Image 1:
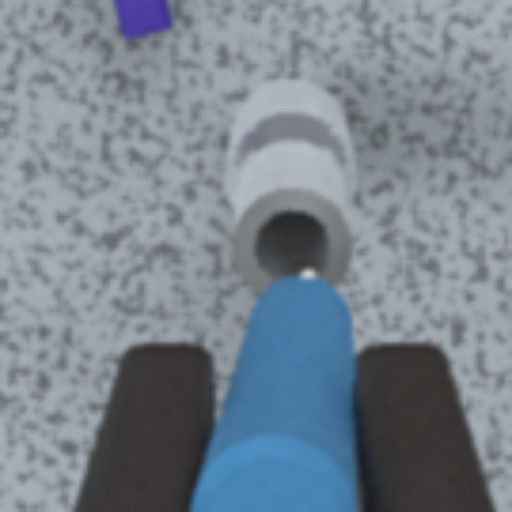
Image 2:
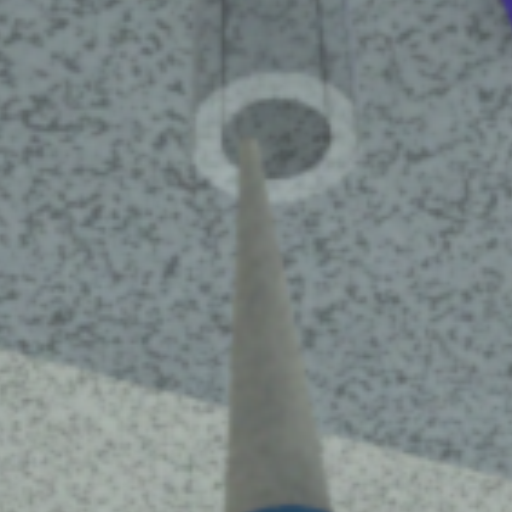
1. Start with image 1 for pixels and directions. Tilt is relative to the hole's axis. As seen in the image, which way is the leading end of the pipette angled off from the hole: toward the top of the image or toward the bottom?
bottom
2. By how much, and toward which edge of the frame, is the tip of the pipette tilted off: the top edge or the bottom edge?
4° toward the bottom edge
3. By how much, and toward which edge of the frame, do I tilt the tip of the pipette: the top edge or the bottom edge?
4° toward the top edge
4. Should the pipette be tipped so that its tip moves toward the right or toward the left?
Its tip should move toward the left.
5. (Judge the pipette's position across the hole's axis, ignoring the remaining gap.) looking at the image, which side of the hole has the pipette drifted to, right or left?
right
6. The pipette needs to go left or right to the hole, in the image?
Left
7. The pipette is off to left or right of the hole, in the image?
Right
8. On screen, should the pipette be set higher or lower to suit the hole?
higher
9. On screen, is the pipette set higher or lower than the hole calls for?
lower
